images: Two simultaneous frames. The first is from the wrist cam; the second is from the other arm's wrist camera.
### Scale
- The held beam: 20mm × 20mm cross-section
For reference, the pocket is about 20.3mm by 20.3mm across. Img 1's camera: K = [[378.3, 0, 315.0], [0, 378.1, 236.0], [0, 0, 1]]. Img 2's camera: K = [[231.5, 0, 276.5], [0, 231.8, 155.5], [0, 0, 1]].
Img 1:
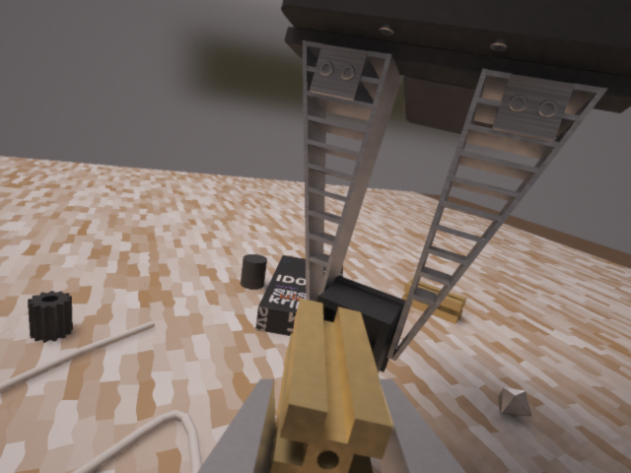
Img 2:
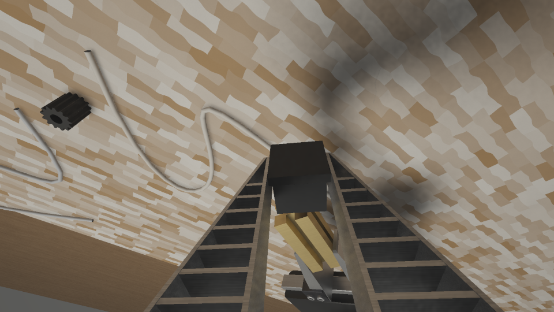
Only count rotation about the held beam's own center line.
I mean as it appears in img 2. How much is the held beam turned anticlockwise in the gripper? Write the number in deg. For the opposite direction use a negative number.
14
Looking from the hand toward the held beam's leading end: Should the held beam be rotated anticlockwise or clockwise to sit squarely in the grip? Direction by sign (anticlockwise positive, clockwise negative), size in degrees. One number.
14
